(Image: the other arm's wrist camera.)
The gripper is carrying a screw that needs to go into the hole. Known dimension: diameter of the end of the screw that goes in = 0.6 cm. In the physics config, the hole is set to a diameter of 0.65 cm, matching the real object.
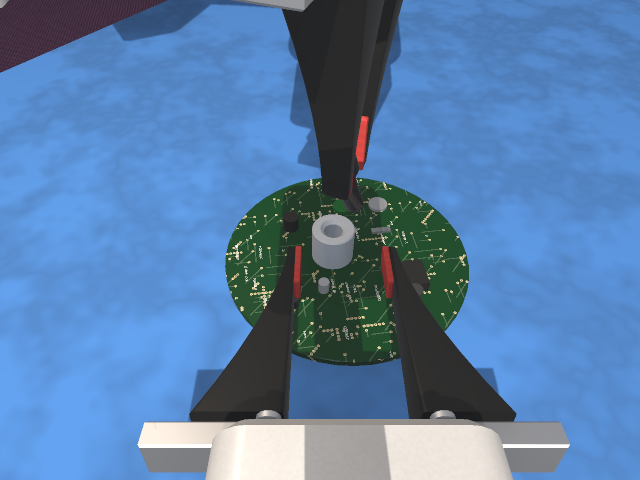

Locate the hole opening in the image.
(333, 228)
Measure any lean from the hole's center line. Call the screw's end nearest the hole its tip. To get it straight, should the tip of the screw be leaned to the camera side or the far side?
Lean it 13° to the camera side.
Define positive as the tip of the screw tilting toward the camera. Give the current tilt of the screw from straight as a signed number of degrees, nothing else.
-13
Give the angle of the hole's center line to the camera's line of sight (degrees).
44°
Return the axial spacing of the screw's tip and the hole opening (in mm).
20 mm
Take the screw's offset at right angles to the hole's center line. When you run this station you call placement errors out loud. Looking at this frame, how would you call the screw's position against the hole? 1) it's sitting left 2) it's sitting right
2
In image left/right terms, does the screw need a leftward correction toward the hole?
Yes
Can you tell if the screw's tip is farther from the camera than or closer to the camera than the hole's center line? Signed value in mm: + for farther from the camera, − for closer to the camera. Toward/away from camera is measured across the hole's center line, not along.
-9
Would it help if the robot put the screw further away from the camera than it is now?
Yes
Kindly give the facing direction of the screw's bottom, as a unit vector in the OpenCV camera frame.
[0.24, 0.50, 0.83]
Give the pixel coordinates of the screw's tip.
(354, 205)
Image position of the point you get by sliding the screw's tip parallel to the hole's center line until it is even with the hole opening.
(350, 248)
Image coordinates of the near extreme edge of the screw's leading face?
(354, 213)
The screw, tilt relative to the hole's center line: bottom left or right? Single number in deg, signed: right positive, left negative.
14
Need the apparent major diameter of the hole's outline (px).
19 px
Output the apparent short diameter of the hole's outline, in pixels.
13 px
